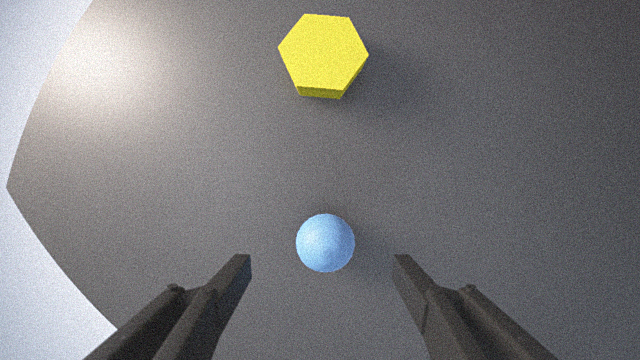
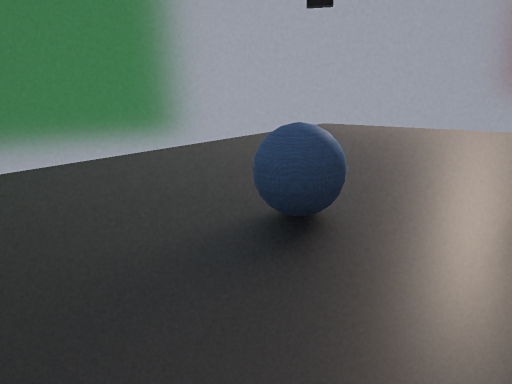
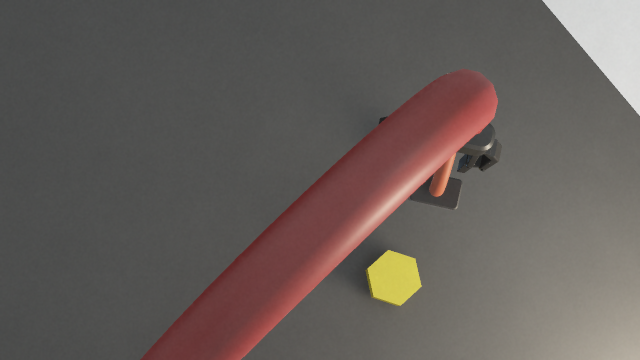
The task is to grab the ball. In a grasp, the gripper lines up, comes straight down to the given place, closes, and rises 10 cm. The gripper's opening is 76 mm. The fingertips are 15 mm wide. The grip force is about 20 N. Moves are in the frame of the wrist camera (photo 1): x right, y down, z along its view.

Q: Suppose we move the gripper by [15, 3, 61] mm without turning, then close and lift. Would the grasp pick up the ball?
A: No

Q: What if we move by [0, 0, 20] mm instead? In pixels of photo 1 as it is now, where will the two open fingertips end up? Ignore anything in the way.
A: [258, 257] and [384, 258]

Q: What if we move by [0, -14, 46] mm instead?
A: [265, 228] and [377, 228]

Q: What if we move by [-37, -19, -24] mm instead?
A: [167, 237] and [325, 243]

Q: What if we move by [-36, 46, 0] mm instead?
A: [199, 333] and [325, 343]
